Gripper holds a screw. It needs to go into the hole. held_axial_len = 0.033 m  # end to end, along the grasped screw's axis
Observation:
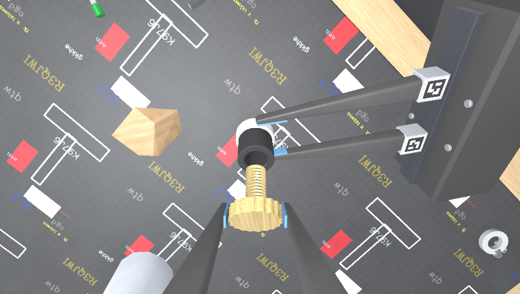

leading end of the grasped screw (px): (255, 169)
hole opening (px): (256, 160)
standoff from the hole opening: 2.2 mm
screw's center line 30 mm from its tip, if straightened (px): (257, 209)
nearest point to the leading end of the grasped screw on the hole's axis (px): (256, 162)
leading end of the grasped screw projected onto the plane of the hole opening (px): (255, 167)

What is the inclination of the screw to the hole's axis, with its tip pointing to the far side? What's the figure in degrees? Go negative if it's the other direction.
-15

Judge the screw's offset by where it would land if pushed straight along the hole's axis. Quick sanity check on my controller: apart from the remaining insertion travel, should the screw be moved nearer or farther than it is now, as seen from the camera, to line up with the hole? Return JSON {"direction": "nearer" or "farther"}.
{"direction": "nearer"}

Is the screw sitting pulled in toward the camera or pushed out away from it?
Pushed out away from the camera, 5.3 mm.

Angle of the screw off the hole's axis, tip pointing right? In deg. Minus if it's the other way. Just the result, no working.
+2
